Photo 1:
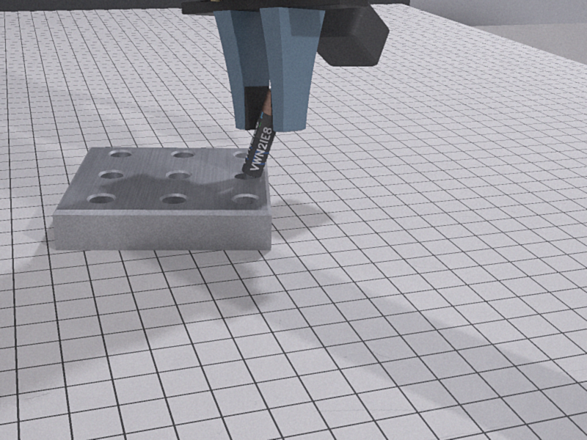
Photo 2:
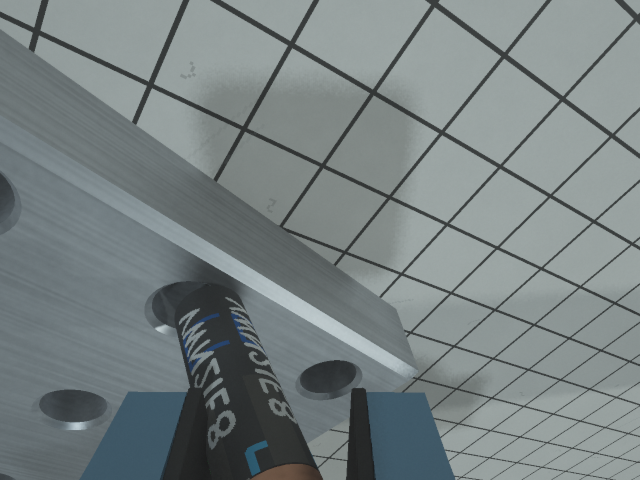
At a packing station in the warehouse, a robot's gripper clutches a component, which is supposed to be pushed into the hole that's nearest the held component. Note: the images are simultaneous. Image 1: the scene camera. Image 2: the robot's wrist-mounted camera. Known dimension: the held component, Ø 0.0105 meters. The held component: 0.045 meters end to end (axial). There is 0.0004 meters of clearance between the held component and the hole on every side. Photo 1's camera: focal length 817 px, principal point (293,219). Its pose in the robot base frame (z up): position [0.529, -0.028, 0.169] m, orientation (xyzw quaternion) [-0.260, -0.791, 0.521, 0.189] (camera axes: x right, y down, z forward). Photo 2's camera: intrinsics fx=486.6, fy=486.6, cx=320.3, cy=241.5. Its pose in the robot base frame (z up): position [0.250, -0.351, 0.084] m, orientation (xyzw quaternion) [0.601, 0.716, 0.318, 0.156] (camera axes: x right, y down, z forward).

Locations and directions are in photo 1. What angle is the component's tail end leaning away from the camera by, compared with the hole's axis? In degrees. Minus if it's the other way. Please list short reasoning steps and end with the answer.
If it were straight, the component would be seen about 71° from end-on
It's seen about 70° from end-on
Its tail end leans 71 - 70 = 1° towards the camera, so its tip points away from the camera
Final answer: -1
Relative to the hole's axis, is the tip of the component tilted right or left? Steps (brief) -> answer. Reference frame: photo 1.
Tip at (251,173)
30 mm back along its center line: (269,118)
If it were straight, that would be at (251,115)
The difference has a component of 18.1 px right
At about 2.05 px/mm, that's 18.1 / 2.05 = 8.8 mm
Its tail end leans asin(8.8 / 30) = 17° that way, so its tip points left
Final answer: left
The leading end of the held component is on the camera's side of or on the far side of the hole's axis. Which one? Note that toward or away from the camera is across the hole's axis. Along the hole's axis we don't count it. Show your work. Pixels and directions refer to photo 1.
Photo 1: tip at (251,173), hole at (245,175)
Photo 2: tip at (209,313), hole at (189,311)
Let g be the gap along the axis, d the offset away from photo 1's camera, and s the offset to the right in photo 1
s ≈ 2.9 mm
In photo 1 it looks 0.9 mm out along the axis: 0.94 g + 0.33 d = 0.9
In photo 2 it looks 3.0 mm across the axis (right is positive): -0.81 d + 0.59 s = 3.0
Solving: g = 1.5 mm, d = -1.6 mm
Final answer: camera's side
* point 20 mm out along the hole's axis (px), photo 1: (245,136)
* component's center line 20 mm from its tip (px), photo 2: (241,407)
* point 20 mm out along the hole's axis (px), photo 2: (182,430)
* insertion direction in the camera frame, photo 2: [-0.16, -0.64, 0.75]
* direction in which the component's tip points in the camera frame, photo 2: [-0.38, -0.45, 0.81]
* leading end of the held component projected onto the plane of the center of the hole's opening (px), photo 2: (209,305)
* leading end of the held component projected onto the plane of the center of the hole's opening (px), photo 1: (251,176)
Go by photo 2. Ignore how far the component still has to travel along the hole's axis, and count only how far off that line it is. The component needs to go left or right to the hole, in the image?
Left
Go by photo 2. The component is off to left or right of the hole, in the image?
Right
